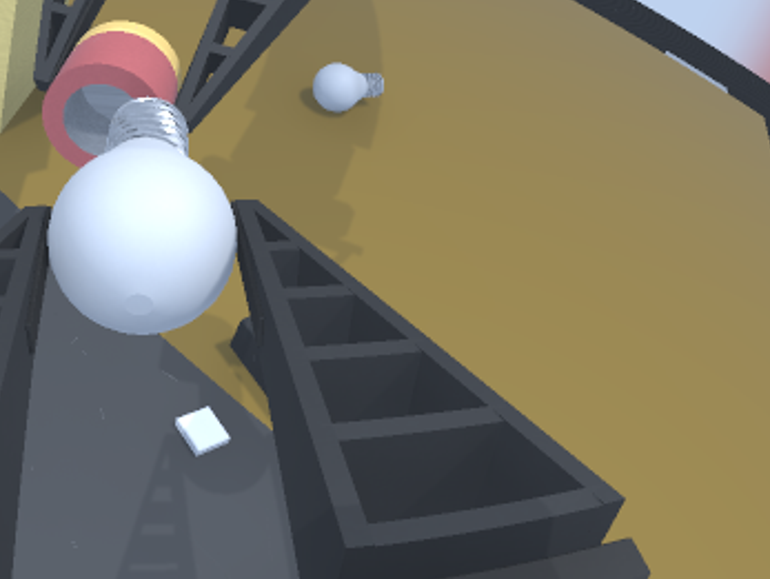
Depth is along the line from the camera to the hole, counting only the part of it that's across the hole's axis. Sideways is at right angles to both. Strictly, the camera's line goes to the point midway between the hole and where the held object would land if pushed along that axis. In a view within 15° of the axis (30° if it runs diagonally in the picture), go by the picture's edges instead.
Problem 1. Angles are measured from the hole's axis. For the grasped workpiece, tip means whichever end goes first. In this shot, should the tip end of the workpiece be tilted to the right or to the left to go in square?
It should be tilted to the right.

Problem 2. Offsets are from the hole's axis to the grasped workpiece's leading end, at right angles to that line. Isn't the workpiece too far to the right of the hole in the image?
Yes
